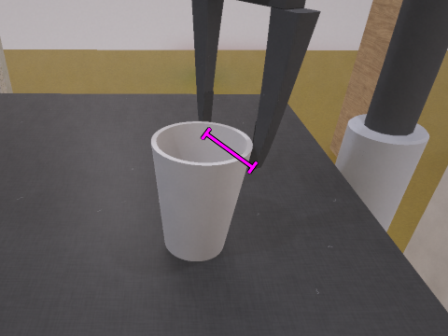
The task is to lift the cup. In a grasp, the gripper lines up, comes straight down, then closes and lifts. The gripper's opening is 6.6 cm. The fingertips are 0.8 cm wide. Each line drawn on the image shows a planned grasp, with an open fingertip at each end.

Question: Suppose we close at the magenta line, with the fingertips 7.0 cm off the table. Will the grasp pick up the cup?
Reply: No.
